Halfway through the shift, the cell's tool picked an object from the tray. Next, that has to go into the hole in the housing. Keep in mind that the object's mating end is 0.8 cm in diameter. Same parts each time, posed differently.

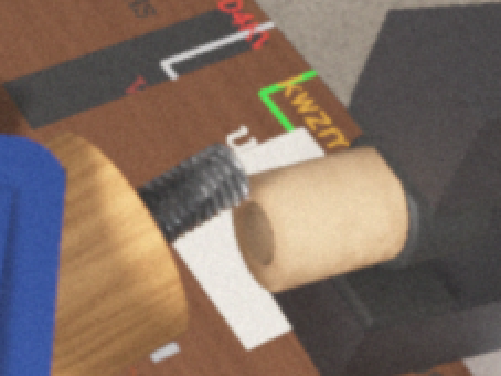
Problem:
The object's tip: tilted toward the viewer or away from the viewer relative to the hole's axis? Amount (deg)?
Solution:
Away, 0.1°
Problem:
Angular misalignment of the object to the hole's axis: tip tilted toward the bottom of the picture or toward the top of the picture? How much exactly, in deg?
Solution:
Up, 15.6°
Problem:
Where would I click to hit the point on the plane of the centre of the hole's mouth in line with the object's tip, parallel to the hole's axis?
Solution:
[276, 159]
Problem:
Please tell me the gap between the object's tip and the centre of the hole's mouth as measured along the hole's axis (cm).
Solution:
0.62 cm

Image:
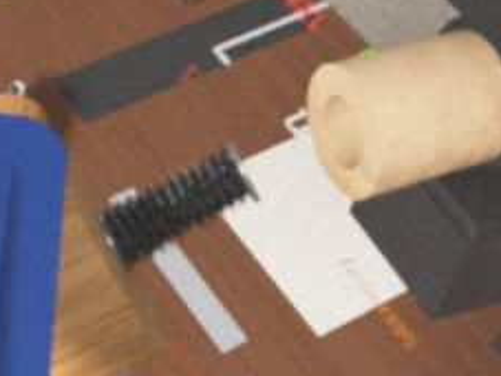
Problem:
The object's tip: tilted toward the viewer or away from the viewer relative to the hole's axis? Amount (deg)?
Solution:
Toward, 21.4°
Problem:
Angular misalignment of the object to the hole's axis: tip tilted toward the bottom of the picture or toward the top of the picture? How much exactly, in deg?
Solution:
Up, 12.4°
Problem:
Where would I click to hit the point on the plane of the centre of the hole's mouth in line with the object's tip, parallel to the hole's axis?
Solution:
[348, 140]
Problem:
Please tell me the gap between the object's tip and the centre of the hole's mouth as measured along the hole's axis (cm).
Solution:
1.31 cm

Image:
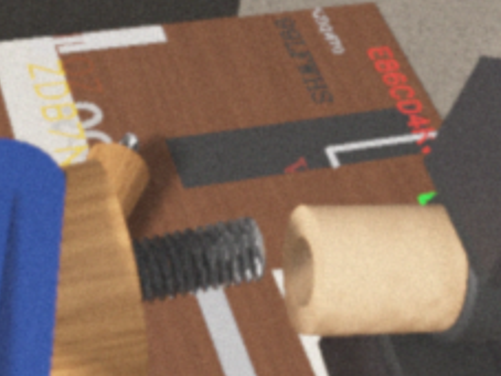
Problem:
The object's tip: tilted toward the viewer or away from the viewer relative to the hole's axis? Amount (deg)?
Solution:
Toward, 1.2°
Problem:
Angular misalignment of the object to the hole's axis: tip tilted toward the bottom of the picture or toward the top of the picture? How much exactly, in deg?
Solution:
Up, 9.9°
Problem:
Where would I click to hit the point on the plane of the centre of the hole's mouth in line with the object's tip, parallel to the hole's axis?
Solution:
[312, 247]
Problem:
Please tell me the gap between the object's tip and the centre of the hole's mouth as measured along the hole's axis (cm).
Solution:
0.70 cm
